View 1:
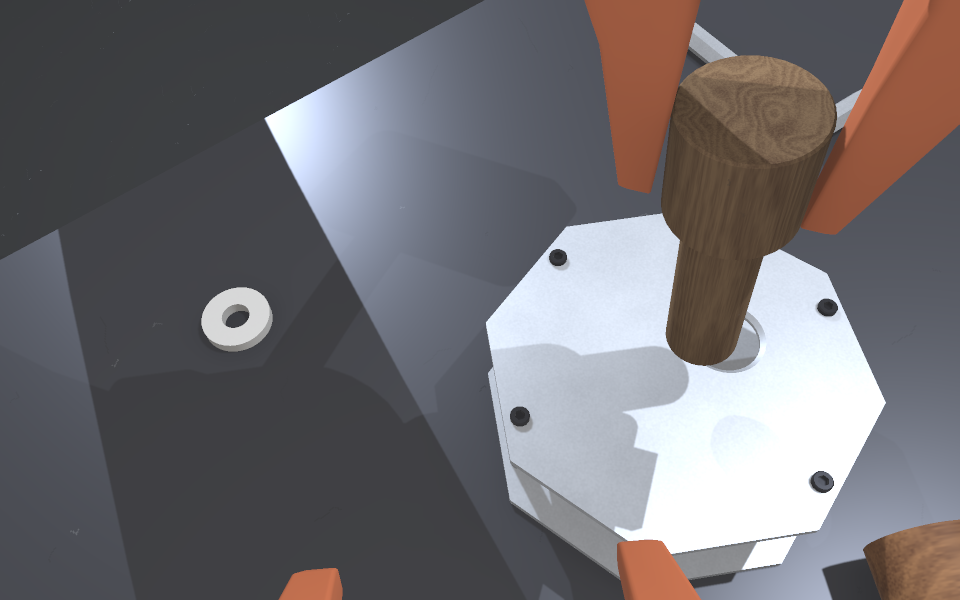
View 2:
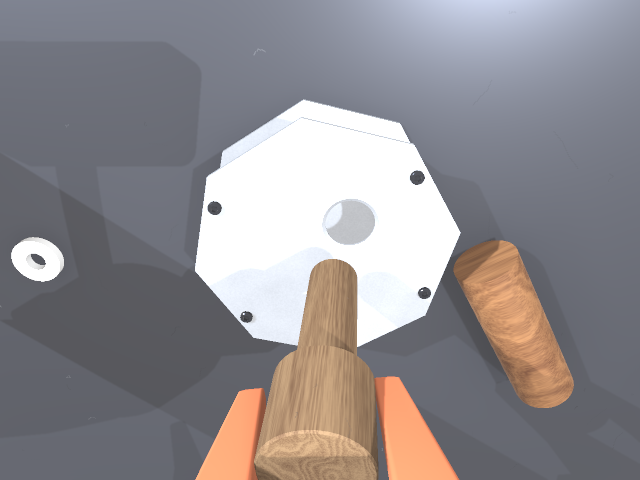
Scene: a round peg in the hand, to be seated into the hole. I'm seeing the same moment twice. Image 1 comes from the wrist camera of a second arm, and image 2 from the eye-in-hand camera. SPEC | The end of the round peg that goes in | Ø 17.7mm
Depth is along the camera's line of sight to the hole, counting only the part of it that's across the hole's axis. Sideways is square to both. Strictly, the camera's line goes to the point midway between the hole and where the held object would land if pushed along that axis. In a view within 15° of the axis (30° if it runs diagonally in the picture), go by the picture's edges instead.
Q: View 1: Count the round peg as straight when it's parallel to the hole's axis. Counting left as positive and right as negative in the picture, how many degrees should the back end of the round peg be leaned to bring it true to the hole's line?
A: -5°
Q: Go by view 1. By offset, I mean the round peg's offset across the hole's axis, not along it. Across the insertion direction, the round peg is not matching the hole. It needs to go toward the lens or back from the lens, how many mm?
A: Back from the lens, 13.9 mm.
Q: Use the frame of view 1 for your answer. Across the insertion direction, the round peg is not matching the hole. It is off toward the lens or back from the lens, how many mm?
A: Toward the lens, 13.9 mm.
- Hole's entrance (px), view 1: x=725, y=337
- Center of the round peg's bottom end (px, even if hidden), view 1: x=700, y=339
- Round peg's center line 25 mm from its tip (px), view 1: x=712, y=284
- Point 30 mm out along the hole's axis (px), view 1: x=752, y=277
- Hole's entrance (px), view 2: x=350, y=224
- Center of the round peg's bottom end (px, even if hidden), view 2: x=333, y=276
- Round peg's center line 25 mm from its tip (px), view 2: x=330, y=318
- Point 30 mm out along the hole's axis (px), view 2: x=356, y=264
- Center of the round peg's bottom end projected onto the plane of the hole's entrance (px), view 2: x=332, y=254
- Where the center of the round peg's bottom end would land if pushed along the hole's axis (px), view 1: x=688, y=368
